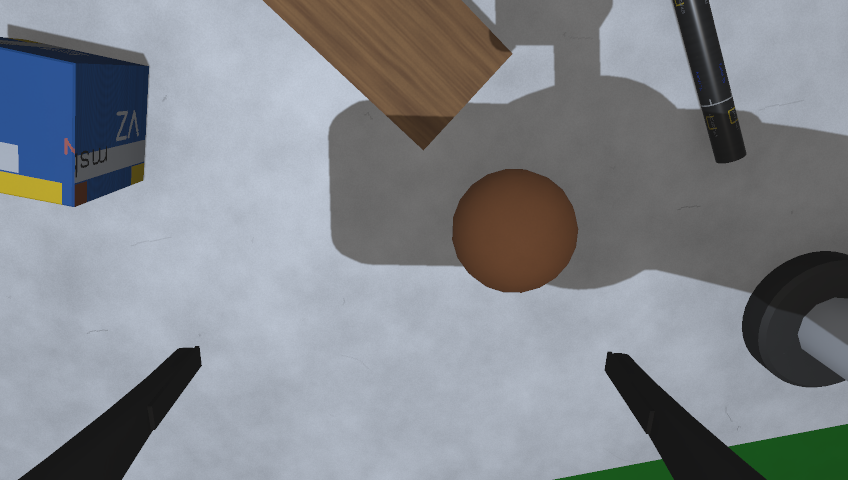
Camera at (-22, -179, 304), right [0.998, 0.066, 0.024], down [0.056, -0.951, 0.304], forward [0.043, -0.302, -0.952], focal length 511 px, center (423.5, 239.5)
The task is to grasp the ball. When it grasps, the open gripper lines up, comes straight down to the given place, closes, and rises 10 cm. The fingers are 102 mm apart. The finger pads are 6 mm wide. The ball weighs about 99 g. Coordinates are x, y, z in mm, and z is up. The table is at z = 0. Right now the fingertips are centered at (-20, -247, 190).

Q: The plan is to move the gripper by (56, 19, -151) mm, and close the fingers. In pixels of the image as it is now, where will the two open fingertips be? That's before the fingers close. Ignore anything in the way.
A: (420, 178) and (612, 183)

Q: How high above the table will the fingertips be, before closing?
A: 39 mm

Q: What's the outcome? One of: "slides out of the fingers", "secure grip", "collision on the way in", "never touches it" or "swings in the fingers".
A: slides out of the fingers
